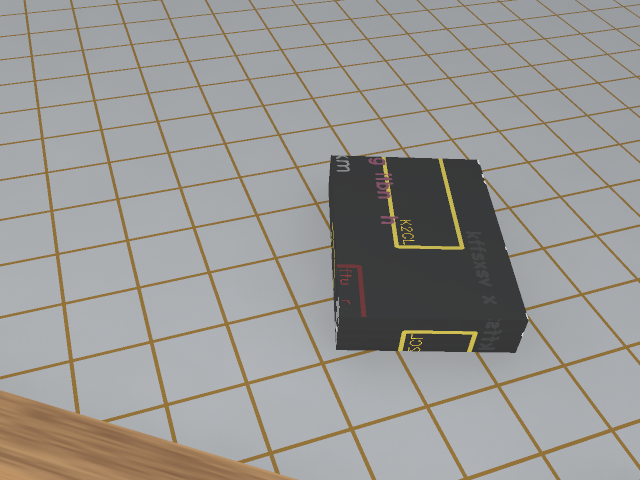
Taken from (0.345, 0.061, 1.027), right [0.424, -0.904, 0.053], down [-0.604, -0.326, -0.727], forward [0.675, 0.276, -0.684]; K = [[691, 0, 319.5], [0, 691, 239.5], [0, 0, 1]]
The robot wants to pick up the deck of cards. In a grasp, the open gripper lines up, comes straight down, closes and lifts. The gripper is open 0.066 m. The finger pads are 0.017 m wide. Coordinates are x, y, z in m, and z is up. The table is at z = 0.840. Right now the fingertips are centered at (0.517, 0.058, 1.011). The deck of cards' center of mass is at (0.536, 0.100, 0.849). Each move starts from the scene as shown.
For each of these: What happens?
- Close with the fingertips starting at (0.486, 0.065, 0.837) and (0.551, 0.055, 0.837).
A finger hits the table on the way in.
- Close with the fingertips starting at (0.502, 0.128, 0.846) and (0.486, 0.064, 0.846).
It slips out as the fingers close.
